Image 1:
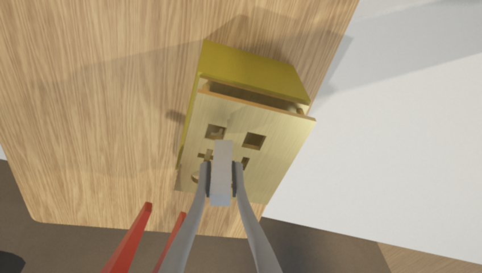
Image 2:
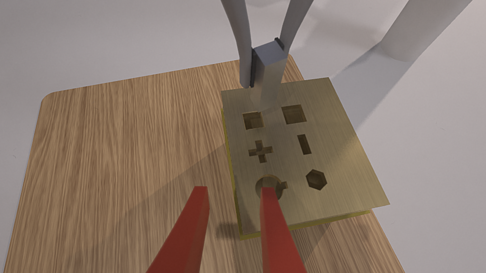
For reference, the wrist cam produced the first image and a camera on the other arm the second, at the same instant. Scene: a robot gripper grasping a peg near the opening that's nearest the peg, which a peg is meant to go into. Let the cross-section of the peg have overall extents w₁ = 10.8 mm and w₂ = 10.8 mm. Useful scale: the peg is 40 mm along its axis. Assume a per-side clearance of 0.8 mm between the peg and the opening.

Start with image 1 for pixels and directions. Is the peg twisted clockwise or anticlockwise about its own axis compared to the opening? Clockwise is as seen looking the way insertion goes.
anticlockwise

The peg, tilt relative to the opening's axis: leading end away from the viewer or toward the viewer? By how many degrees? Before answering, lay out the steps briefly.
If it were straight, the peg would be seen about 41° from end-on
It's seen about 45° from end-on
Its tail end leans 45 - 41 = 4° away from the viewer, so its leading end points toward the viewer
Final answer: 4° toward

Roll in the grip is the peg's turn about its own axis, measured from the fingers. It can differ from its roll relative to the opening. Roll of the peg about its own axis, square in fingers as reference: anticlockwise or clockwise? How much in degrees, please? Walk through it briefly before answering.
Across its leading end, its midline runs from (215, 145) to (232, 146)
Square in the fingers, that would run from (215, 145) to (232, 146)
So it's rolled about 0°
Final answer: 0°

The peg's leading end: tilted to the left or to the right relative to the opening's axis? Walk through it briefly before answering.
Leading end at (223, 145)
30 mm back along its center line: (221, 184)
If it were straight, that would be at (223, 181)
The difference has a component of 2.7 px to the left
At about 1.83 px/mm, that's 2.7 / 1.83 = 1.5 mm
Its tail end leans asin(1.5 / 30) = 3° that way, so its leading end points to the right
Final answer: right

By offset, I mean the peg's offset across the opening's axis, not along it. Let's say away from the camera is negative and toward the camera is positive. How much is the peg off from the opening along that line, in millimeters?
+1.5 mm

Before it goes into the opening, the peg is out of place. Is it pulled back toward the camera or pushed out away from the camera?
Pulled back
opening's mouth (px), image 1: (215, 133)
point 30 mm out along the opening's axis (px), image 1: (214, 164)
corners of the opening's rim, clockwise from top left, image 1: (208, 124), (226, 128), (221, 141), (204, 138)
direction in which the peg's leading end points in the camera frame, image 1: [0.00, -0.68, 0.73]
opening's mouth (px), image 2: (253, 119)
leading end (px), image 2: (262, 102)
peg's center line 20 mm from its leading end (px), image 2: (265, 81)
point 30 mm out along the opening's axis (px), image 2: (256, 90)
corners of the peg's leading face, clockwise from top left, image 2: (250, 98), (266, 91), (274, 105), (258, 112)
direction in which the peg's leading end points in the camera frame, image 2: [-0.01, 0.39, 0.92]
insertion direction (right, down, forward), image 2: [-0.02, 0.47, 0.88]
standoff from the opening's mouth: 14.8 mm
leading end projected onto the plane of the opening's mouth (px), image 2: (260, 115)
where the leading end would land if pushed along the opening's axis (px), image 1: (223, 131)

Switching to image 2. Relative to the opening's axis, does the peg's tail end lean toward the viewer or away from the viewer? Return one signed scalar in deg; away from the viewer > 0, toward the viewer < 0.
-5

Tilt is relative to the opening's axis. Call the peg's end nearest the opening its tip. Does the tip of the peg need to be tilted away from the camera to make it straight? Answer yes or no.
no
